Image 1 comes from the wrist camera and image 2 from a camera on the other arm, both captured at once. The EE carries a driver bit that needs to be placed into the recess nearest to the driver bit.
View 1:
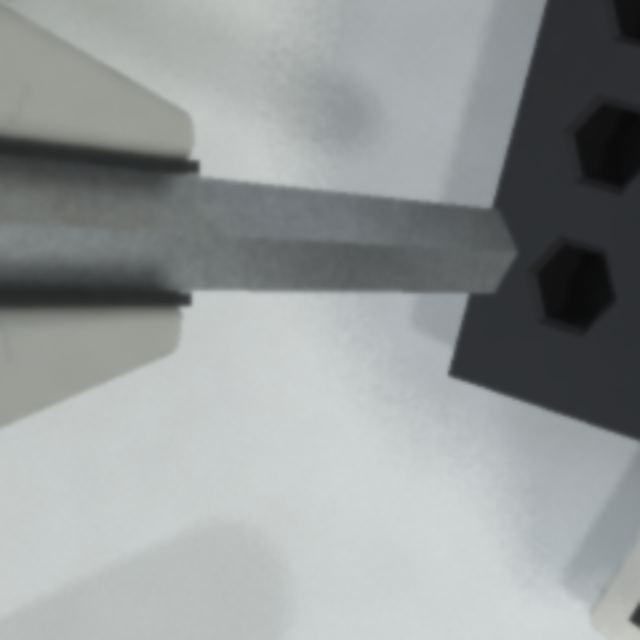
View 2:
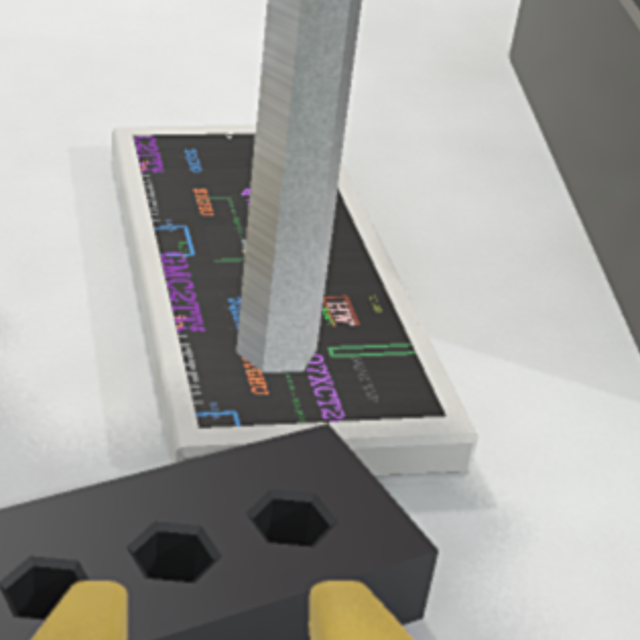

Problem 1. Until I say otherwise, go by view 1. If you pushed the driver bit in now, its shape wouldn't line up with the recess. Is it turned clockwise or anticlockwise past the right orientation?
It's turned anticlockwise past it.

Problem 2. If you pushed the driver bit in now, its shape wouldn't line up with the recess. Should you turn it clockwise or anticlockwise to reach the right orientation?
Turn it clockwise.

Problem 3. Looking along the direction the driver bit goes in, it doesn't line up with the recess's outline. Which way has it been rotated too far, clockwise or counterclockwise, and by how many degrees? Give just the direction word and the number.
counterclockwise 12

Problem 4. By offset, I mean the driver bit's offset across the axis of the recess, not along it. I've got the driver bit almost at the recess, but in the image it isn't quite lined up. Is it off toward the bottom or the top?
top

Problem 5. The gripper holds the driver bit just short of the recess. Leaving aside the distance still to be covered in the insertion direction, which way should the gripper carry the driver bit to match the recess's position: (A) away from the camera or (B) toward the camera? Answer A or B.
A

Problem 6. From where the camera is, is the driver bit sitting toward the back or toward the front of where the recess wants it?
front
